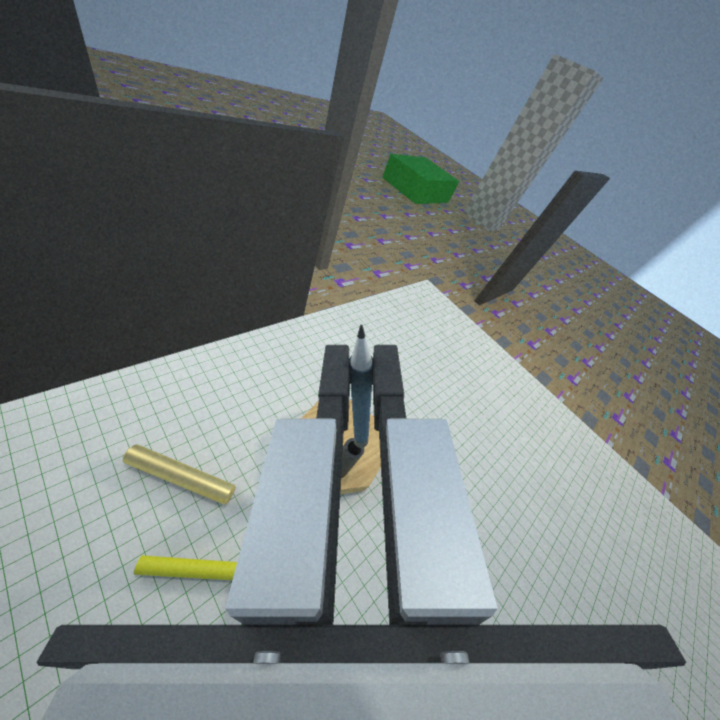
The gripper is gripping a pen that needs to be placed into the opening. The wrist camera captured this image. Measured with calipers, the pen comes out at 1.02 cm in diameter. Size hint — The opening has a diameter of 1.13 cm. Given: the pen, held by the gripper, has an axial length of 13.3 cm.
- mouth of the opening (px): (354, 447)
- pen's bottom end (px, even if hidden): (361, 441)
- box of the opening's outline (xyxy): [347, 440, 361, 455]
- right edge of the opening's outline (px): (361, 448)
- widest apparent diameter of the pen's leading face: 11 px
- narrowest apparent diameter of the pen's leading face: 11 px
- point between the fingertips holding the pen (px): (361, 363)
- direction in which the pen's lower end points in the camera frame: [0.00, 0.54, 0.84]
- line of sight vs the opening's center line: 28 degrees
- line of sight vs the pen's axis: 17 degrees
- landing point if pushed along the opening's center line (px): (356, 448)
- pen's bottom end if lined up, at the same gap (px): (359, 440)
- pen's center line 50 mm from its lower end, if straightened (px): (386, 407)

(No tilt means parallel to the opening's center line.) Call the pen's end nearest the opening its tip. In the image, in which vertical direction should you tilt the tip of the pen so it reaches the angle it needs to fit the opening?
Down

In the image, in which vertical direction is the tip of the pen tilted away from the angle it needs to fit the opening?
Up

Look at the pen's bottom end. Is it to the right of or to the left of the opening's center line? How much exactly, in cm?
right, 0.1 cm

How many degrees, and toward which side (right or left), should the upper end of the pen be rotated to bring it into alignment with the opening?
17° to the right
